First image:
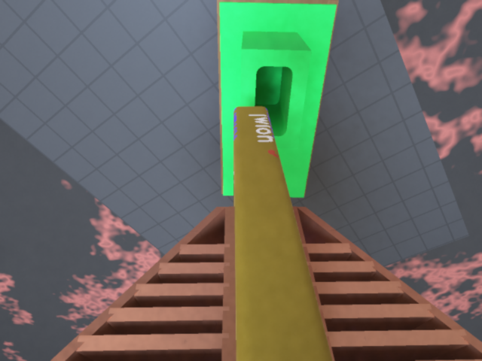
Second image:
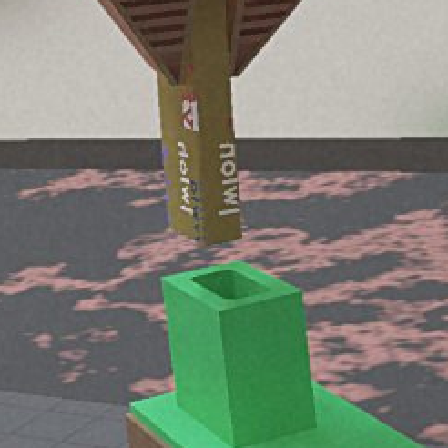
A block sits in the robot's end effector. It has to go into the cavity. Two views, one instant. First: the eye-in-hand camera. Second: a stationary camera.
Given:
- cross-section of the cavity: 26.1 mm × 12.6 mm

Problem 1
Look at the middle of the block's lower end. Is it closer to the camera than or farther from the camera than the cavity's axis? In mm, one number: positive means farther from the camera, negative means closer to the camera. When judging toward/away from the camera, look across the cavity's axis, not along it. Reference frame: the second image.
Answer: -9
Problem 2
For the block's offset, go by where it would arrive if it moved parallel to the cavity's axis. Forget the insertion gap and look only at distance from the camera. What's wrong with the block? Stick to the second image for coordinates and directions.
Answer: Too close to the camera.
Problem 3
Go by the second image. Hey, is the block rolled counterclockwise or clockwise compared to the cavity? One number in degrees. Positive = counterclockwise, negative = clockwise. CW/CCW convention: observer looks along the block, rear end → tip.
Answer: 0
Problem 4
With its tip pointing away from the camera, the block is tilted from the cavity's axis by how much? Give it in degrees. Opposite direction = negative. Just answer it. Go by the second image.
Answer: -1
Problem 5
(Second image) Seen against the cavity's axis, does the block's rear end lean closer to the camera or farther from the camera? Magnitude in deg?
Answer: Farther, 1°
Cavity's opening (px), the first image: (272, 103)
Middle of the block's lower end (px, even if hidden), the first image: (249, 141)
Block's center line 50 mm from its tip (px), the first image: (261, 258)
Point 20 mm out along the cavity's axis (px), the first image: (276, 126)
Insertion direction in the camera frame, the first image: [0.02, -0.57, 0.82]
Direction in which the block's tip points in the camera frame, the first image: [-0.03, -0.57, 0.82]
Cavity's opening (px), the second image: (229, 284)
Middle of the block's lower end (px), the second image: (204, 233)
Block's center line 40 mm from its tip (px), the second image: (192, 74)
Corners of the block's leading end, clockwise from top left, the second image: (168, 227), (203, 222), (242, 239), (205, 245)
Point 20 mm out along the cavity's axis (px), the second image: (220, 209)
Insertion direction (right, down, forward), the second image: [0.13, 0.97, 0.21]
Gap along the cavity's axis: 17 mm
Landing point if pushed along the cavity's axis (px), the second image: (212, 297)
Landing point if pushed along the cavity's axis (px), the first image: (249, 120)
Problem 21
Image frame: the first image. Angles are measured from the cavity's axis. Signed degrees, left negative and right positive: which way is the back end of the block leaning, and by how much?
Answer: +3°
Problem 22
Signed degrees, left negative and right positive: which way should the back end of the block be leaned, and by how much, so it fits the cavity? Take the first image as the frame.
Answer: -3°
